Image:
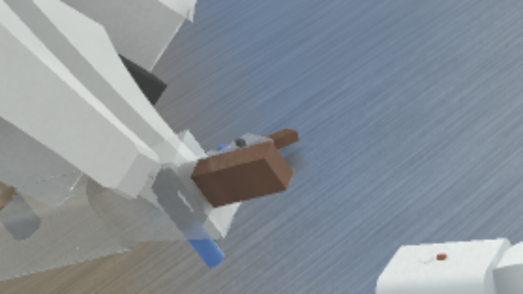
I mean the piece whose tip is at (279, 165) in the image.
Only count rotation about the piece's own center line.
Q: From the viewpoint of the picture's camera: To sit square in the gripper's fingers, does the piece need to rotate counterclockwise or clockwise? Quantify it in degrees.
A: Counterclockwise, 25°
